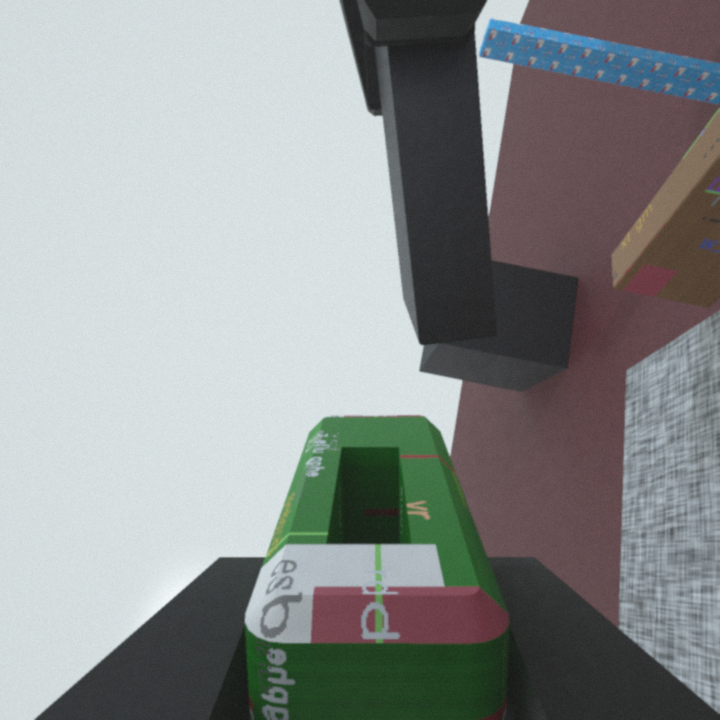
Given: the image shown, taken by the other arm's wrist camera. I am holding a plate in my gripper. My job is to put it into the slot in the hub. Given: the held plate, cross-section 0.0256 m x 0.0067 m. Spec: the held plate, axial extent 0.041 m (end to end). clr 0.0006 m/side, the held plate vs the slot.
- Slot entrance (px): (369, 486)
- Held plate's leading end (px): (440, 314)
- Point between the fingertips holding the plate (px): (408, 82)
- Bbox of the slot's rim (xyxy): [325, 446, 411, 544]
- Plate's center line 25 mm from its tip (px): (416, 62)
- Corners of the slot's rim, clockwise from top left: (341, 447), (399, 446), (411, 544), (325, 544)
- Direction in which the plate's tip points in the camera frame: [0.13, 0.96, 0.25]
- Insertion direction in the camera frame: [0.01, 0.98, 0.19]
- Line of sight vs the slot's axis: 67°
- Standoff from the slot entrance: 1.98 cm
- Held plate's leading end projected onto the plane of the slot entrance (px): (438, 488)
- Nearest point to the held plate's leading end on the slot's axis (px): (367, 315)
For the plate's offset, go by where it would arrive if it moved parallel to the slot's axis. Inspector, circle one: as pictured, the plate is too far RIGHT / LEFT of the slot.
Right
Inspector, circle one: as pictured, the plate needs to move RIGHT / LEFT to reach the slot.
Left
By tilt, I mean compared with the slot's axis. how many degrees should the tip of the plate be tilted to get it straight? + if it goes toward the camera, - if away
+4°
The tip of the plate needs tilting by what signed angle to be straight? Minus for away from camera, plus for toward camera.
+4°
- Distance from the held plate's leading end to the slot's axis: 0.79 cm
